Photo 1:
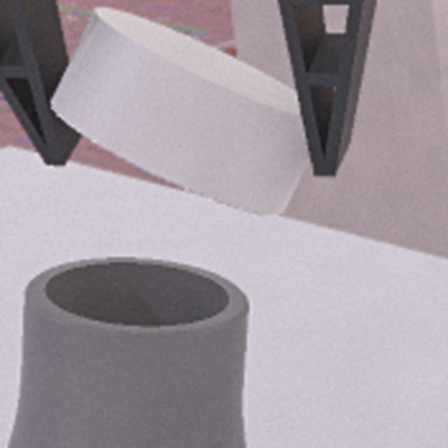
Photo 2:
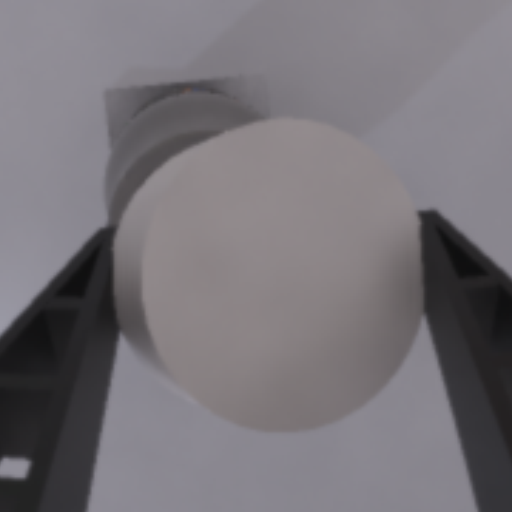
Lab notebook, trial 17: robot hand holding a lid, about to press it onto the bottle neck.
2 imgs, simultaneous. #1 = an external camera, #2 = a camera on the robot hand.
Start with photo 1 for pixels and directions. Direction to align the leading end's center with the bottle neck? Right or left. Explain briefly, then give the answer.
Leading end at (166, 157), bottle neck at (136, 293)
Gap along the axis ≈ 27.6 mm
Pushed straight on, it lands at (158, 299)
Its miss has a component of 21.7 px right
Scale that way ≈ 5.4 px/mm
Offset = 21.7 / 5.4 = 4.0 mm
=> left
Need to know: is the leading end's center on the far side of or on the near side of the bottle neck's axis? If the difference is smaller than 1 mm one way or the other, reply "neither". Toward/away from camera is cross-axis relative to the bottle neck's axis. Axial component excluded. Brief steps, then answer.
Photo 1: leading end at (166, 157), bottle neck at (136, 293)
Photo 2: leading end at (246, 274), bottle neck at (209, 232)
Let g be the gap along the axis, d the offset away from photo 1's camera, and s the offset to the right in photo 1
s ≈ 4.0 mm
In photo 1 it looks 25.0 mm out along the axis: 0.94 g + 0.34 d = 25.0
In photo 2 it looks 8.3 mm out along the axis: 0.24 g - 0.95 d - 0.18 s = 8.3
Solving: g = 27.5 mm, d = -2.5 mm
=> near side
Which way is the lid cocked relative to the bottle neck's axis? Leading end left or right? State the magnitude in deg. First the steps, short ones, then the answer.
Leading end at (166, 157)
10 mm back along its center line: (190, 108)
If it were straight, that would be at (169, 104)
The difference has a component of 20.8 px right
At about 5.53 px/mm, that's 20.8 / 5.53 = 3.8 mm
Its rear end leans asin(3.8 / 10) = 22° that way, so its leading end points left
=> left, 22°
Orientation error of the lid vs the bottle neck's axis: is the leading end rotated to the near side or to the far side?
near side
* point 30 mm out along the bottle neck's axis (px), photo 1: (145, 139)
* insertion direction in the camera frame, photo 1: [-0.03, 0.96, 0.29]
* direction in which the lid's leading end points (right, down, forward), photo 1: [-0.41, 0.89, 0.19]
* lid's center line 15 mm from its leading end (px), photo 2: (286, 275)
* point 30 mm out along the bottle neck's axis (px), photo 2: (219, 274)
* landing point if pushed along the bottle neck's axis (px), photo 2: (232, 235)
